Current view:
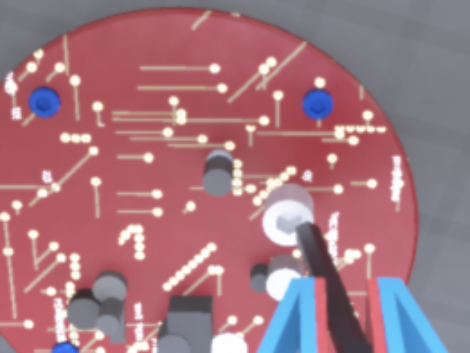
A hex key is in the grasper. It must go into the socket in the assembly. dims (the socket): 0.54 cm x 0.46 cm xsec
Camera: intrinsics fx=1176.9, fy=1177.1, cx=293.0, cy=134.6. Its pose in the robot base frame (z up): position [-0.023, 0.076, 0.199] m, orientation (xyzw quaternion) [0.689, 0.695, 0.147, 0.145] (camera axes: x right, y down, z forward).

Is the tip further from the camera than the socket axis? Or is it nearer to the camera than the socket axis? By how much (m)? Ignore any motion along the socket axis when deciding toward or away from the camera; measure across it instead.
0.0006 m further
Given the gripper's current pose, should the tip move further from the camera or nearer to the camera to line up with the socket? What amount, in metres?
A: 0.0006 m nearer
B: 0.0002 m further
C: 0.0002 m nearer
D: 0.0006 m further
A
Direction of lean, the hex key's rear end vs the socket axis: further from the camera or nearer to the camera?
Nearer
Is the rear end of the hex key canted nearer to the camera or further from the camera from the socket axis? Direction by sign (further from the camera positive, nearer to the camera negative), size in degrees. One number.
-3
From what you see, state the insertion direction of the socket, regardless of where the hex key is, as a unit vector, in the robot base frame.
[0.00, 0.00, -1.00]
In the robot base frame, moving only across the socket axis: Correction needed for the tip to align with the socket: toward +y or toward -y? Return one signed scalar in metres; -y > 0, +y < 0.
+0.0033
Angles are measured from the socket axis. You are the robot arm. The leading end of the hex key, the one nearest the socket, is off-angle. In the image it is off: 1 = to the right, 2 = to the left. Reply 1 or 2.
2
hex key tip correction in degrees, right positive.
9
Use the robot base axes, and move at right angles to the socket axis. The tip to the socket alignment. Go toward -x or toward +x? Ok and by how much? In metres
0.0006 m -x
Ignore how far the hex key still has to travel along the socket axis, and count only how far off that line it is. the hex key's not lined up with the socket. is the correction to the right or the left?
to the left
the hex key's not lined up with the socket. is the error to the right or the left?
to the right
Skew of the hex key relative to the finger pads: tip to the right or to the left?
Left
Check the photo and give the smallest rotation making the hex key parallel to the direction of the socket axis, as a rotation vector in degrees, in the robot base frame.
[9, 4, 0]
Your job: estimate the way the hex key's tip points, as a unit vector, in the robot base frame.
[0.06, -0.15, -0.99]
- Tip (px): (306, 232)
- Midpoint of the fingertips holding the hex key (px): (344, 305)
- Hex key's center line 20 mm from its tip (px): (326, 283)
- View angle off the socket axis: 28°
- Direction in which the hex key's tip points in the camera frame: [-0.15, -0.34, 0.93]
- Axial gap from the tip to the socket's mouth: 0.0024 m
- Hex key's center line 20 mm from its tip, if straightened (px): (308, 290)
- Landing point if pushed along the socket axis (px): (306, 225)
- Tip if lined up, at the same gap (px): (288, 229)
